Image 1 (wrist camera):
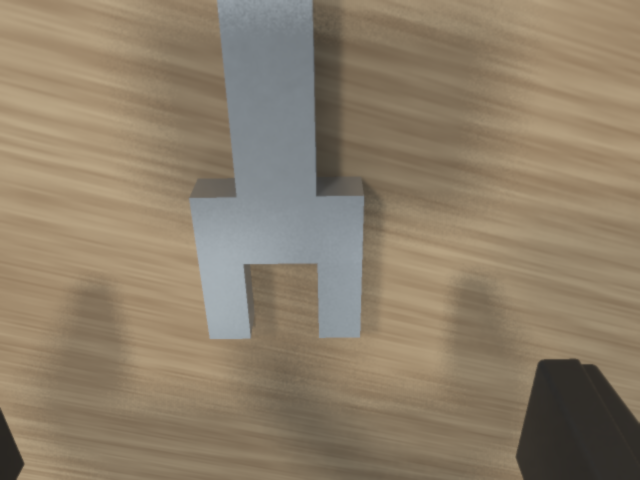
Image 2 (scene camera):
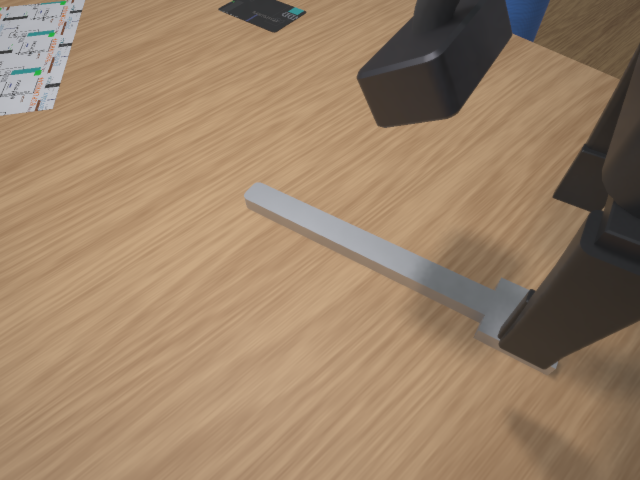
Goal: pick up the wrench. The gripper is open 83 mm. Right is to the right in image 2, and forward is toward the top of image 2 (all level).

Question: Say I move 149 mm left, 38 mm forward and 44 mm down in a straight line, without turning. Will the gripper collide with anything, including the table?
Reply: No.
